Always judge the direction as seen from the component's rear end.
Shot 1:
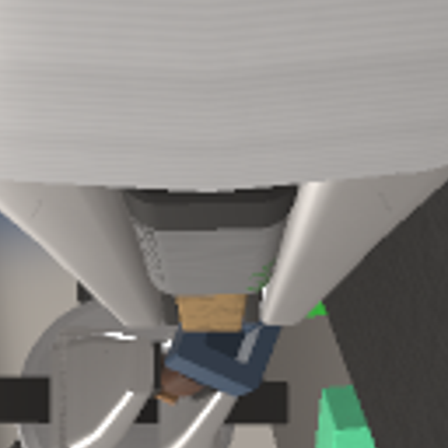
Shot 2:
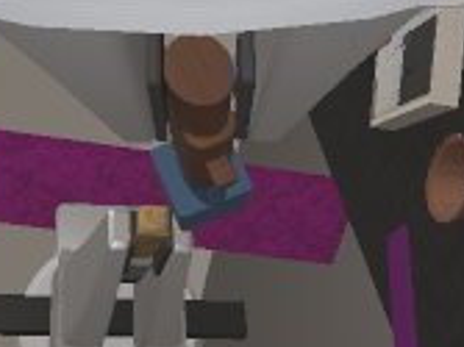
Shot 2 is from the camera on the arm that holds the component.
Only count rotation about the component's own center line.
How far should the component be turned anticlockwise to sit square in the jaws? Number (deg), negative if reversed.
-23

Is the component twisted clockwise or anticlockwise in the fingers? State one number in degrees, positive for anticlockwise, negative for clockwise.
23
